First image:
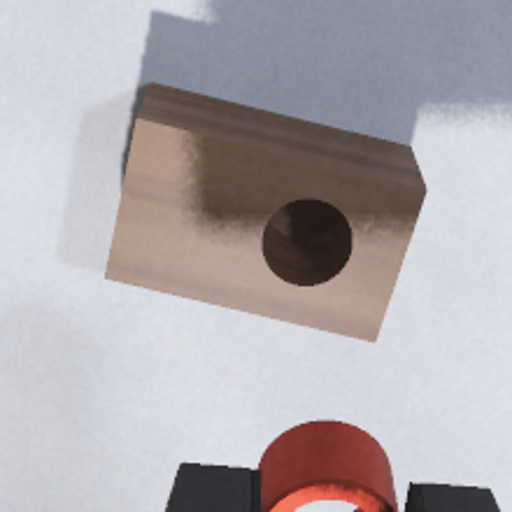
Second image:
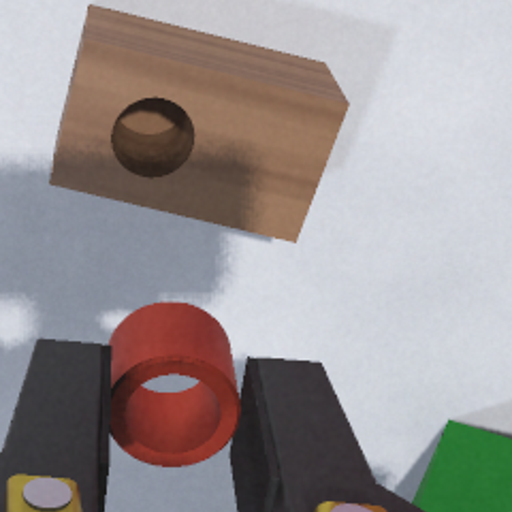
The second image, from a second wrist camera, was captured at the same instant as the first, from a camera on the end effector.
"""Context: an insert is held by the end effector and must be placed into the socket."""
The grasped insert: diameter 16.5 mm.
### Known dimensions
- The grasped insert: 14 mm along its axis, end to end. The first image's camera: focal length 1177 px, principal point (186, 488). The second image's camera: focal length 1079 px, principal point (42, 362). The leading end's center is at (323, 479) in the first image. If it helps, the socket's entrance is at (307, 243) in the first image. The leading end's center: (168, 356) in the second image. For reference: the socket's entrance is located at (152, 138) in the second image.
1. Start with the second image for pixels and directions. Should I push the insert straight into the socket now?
Yes. It's lined up and straight, so guide it straight in.
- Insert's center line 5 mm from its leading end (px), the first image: (325, 501)
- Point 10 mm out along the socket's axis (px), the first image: (308, 262)
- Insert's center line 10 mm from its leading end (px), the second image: (171, 397)
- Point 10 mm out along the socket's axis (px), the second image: (154, 155)
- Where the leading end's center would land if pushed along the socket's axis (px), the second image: (153, 138)
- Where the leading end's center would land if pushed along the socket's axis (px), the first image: (306, 243)
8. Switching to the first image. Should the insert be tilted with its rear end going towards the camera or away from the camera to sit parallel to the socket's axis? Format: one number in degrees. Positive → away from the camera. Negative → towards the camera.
0
